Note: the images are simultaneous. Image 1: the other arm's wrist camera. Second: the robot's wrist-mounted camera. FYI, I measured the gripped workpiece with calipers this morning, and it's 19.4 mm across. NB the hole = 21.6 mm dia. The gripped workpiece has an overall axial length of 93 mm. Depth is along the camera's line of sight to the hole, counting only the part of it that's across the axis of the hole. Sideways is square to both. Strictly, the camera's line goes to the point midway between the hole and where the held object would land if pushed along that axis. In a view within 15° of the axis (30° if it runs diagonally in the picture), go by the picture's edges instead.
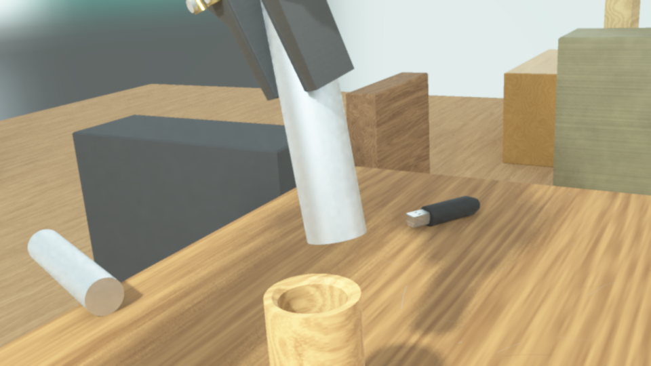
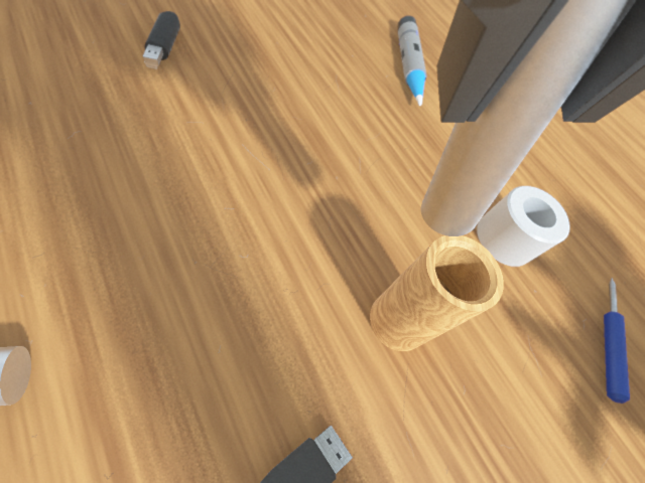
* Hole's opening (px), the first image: [312, 294]
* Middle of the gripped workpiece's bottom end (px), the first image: [336, 236]
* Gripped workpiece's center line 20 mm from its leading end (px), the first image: [325, 175]
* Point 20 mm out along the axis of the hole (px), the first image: [307, 233]
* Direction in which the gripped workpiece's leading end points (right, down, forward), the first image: [0.18, 0.98, 0.12]
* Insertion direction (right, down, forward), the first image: [0.06, 0.95, 0.30]
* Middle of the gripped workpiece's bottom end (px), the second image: [449, 212]
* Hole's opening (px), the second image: [465, 270]
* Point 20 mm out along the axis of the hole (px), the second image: [500, 244]
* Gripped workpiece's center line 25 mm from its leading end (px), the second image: [475, 163]
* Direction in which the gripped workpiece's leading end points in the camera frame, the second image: [0.00, 0.48, 0.88]
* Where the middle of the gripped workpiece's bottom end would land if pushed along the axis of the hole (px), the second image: [432, 229]
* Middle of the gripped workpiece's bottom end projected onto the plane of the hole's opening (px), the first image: [338, 270]
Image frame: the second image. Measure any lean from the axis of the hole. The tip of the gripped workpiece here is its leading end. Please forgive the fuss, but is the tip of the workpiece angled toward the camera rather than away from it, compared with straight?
No
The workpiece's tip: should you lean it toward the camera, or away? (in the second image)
toward
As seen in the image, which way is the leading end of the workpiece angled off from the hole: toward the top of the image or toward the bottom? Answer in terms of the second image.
bottom
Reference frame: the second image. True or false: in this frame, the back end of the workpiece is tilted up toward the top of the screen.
True
